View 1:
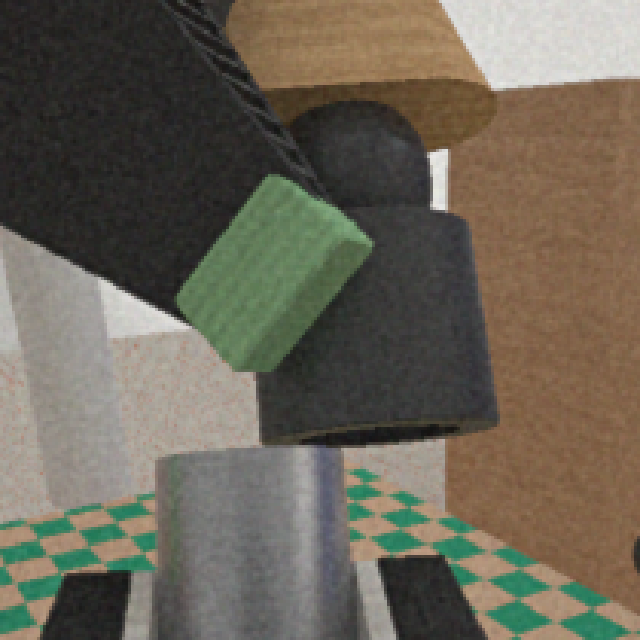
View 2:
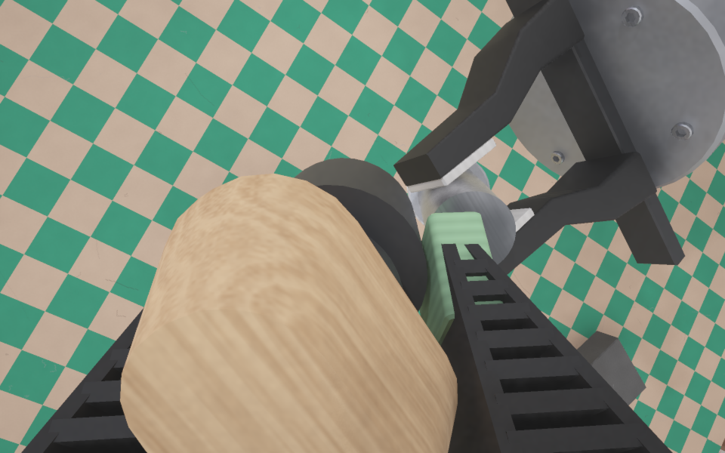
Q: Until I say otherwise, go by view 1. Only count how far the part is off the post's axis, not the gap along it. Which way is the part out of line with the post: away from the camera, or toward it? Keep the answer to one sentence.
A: It is out of line away from the camera.

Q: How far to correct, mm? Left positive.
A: 14.3 mm

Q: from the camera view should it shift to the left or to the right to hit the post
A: to the left
